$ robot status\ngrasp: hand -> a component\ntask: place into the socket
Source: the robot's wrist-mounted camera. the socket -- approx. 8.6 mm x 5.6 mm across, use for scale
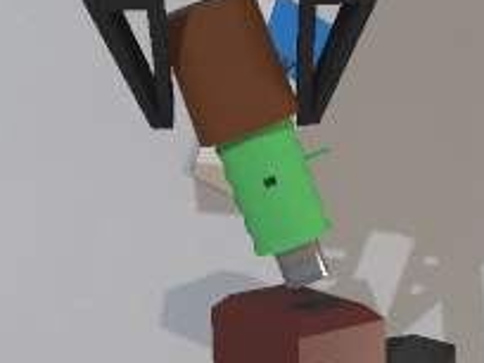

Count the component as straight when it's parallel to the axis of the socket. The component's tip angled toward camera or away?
away
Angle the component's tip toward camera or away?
toward
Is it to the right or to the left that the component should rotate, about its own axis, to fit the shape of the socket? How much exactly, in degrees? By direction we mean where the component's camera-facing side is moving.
Right, 34 degrees
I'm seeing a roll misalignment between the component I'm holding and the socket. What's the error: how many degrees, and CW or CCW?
34° CW
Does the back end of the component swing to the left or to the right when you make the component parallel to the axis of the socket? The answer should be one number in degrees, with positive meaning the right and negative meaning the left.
18
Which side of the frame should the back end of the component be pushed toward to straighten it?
Right
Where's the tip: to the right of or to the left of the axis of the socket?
Left
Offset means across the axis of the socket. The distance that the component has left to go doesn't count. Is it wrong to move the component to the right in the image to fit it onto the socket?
No
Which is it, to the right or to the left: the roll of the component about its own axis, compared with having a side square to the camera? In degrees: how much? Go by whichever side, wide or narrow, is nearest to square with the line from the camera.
Left, 2 degrees
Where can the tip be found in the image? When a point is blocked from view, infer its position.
[308, 279]
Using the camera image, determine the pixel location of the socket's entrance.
[315, 303]
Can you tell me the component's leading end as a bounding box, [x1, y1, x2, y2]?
[286, 269, 329, 289]
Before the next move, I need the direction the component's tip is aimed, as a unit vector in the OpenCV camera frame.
[0.36, 0.90, 0.27]
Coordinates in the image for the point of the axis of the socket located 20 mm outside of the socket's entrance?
[313, 183]
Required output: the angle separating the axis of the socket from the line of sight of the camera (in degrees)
75 degrees
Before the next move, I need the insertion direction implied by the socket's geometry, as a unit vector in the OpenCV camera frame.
[0.03, 0.99, 0.17]
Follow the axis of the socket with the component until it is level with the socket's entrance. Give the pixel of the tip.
[308, 301]
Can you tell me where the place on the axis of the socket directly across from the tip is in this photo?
[314, 281]
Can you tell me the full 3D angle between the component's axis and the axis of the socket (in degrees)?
20 degrees
